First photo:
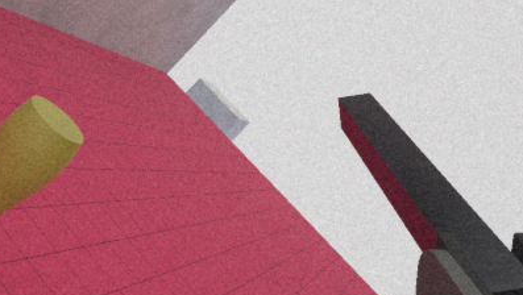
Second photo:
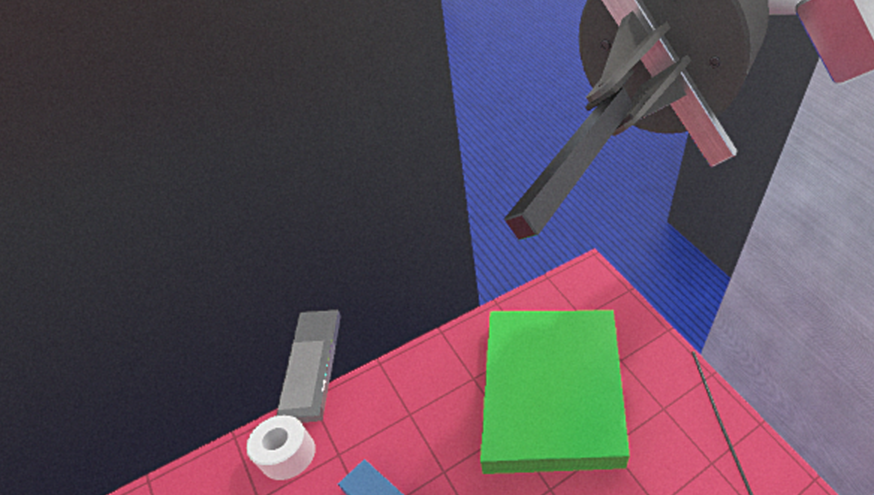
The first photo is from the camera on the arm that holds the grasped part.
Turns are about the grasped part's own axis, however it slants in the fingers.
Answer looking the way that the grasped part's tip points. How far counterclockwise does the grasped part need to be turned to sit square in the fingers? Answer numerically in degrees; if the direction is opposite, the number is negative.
-8.5
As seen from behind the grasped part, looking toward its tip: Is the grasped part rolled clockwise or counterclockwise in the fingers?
Counterclockwise
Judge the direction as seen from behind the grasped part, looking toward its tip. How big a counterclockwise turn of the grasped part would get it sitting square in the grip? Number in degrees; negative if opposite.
-8.5
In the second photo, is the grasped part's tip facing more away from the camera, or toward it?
Toward
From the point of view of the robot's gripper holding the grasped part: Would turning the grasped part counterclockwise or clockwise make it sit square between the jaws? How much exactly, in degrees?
Clockwise, 8.5 degrees
